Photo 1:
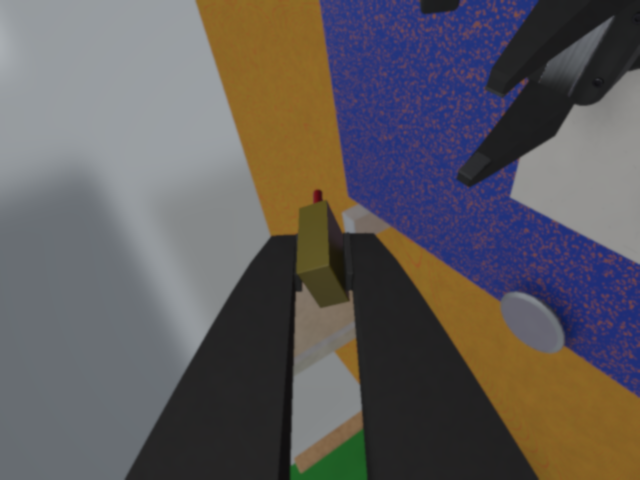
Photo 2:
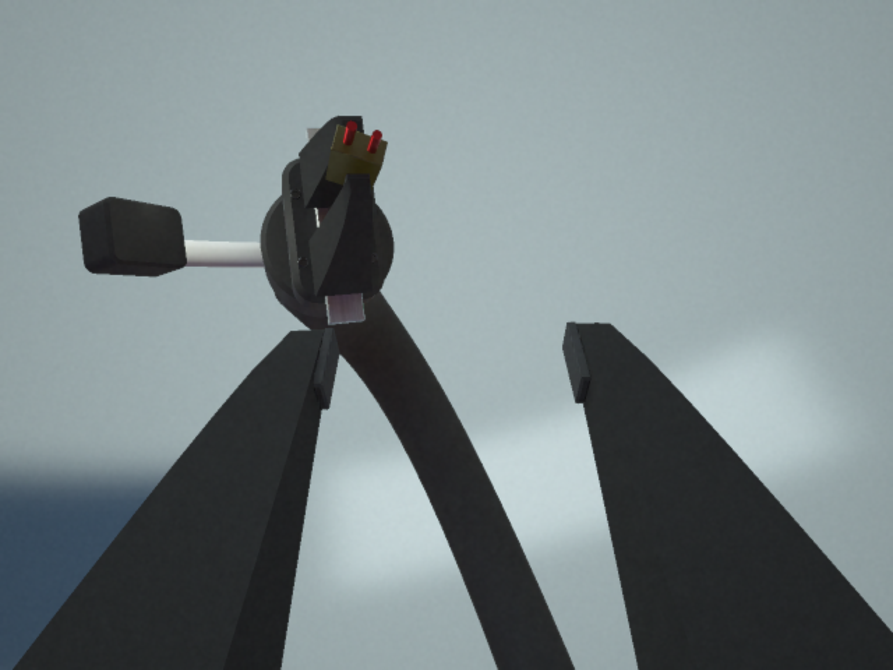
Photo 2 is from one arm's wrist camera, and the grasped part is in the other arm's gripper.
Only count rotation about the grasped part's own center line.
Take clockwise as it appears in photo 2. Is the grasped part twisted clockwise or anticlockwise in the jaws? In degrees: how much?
20° clockwise
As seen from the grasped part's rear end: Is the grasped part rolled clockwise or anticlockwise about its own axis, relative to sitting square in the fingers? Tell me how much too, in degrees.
20° anticlockwise
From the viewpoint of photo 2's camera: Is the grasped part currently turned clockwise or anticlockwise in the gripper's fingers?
Clockwise
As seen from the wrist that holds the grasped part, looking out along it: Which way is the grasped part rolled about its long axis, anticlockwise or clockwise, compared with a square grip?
Anticlockwise
